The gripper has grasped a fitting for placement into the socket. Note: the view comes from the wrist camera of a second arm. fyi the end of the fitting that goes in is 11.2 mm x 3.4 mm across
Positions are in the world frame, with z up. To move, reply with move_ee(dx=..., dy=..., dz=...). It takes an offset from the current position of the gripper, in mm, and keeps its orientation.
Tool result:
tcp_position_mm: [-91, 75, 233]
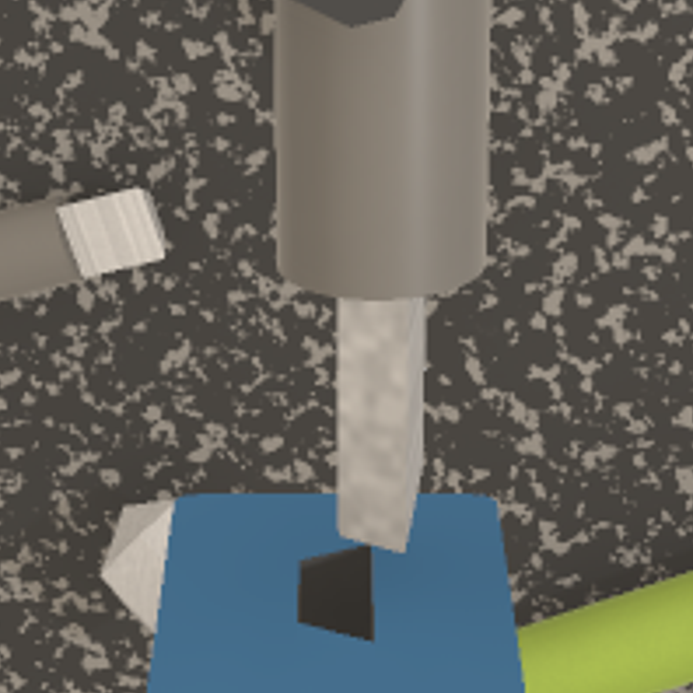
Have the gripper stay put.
move_ee(dx=0, dy=0, dz=0)
